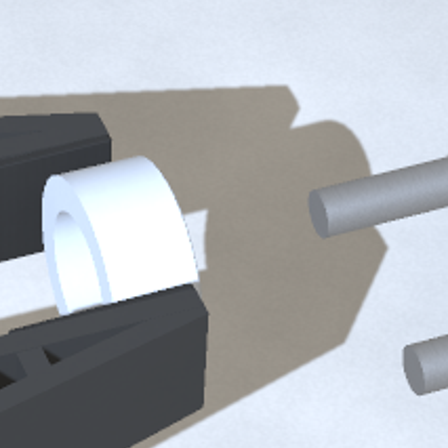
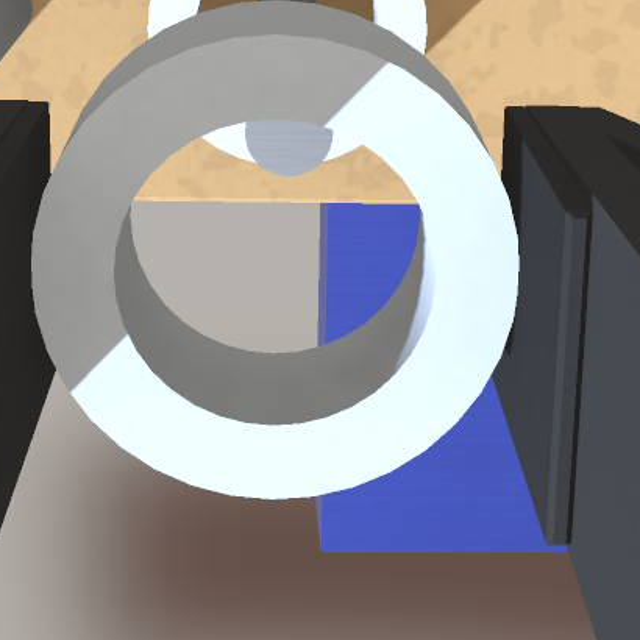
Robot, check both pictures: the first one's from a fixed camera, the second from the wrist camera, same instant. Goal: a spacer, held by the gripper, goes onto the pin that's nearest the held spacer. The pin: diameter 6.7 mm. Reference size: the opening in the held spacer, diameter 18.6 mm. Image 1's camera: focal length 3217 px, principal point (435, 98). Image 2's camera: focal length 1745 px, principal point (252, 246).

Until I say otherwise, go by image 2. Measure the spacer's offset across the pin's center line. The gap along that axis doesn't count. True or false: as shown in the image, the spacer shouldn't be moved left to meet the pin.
True
